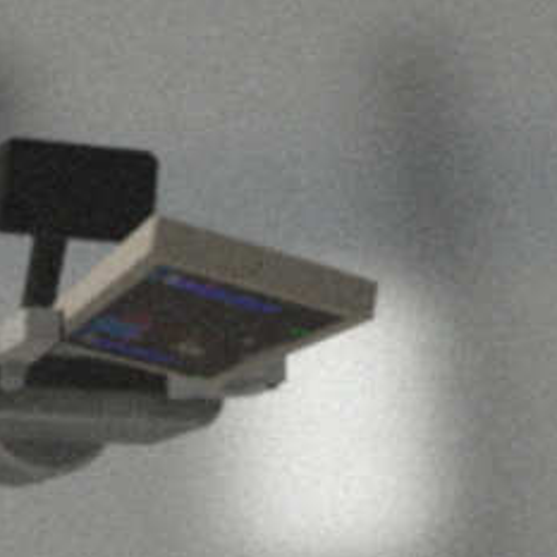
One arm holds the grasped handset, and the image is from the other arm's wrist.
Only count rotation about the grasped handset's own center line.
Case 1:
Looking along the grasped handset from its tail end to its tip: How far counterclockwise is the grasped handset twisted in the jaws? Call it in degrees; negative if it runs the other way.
+11
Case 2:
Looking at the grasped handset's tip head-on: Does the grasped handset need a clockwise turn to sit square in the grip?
No
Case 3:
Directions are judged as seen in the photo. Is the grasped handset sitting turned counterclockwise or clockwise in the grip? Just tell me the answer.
Clockwise
